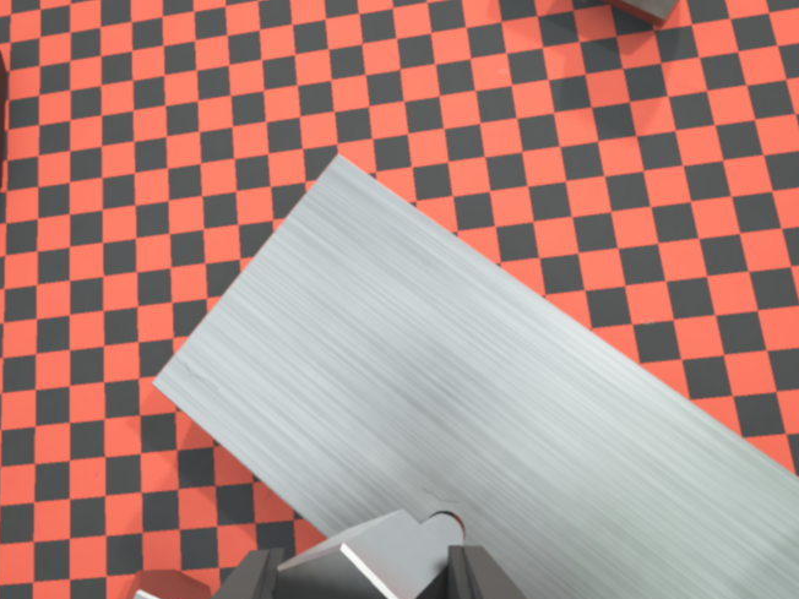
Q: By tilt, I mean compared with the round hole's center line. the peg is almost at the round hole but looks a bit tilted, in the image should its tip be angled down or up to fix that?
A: its tip should be angled down.

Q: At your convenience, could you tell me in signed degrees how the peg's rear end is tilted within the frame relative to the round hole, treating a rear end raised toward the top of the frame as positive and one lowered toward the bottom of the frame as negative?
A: -3°

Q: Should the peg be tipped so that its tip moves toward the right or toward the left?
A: Its tip should move toward the left.
